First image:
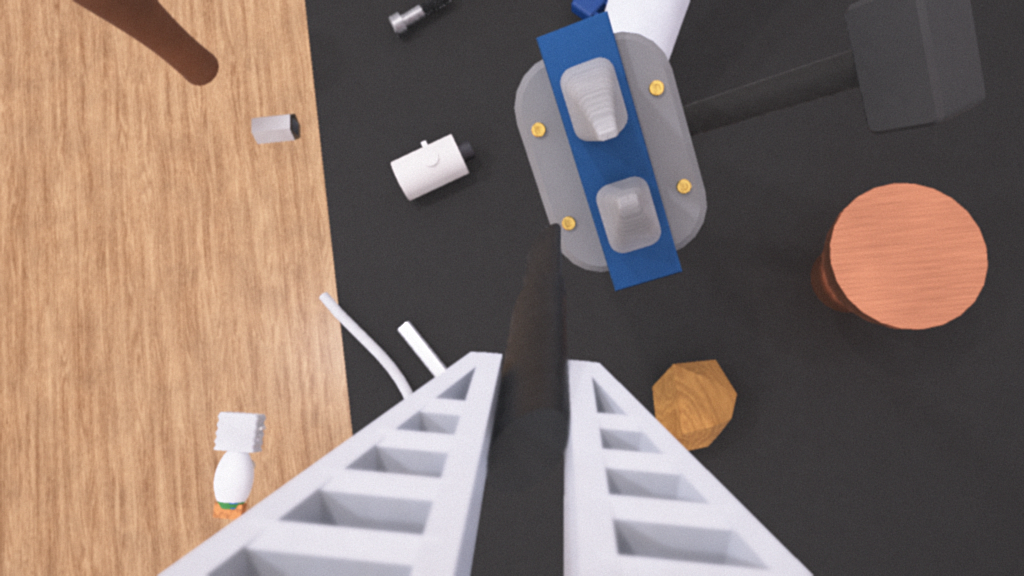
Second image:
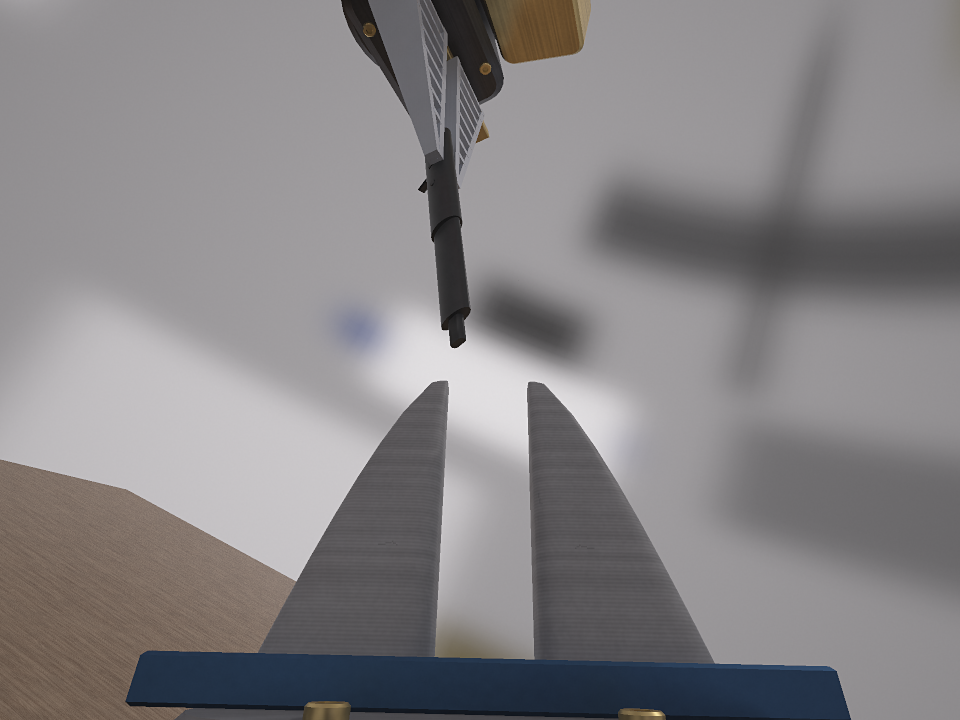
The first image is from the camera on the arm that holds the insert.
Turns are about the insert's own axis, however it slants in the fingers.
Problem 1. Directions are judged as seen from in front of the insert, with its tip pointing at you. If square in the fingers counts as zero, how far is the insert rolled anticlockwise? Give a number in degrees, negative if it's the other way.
+29

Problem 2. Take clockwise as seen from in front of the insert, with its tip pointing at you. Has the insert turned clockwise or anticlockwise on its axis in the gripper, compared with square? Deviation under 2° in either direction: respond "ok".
anticlockwise

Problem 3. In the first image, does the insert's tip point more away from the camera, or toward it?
away

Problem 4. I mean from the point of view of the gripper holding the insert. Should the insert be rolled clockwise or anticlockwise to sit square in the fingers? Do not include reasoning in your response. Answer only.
anticlockwise
